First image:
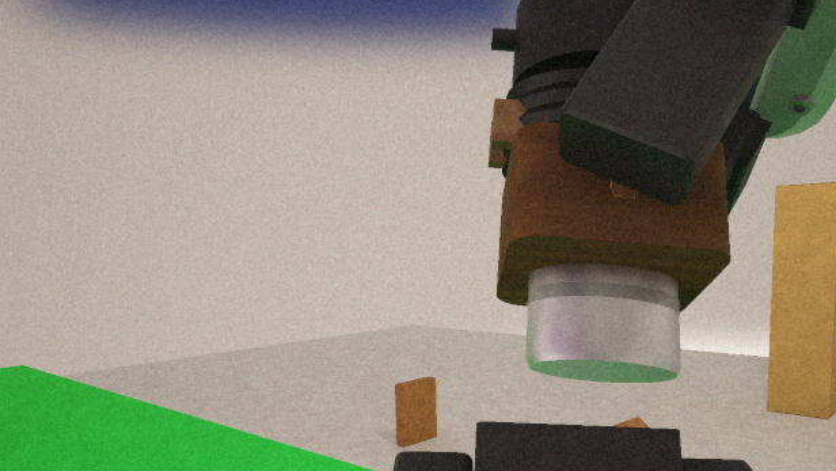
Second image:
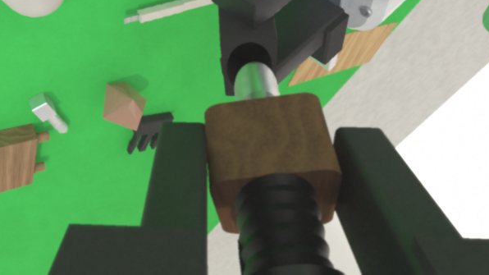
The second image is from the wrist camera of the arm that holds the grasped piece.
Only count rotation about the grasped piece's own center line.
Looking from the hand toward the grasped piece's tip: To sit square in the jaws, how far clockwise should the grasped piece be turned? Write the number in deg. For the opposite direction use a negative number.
10
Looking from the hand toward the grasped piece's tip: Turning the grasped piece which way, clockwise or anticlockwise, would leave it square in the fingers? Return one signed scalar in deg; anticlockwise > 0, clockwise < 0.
-10
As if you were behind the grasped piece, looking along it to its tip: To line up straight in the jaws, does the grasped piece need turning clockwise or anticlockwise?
Clockwise
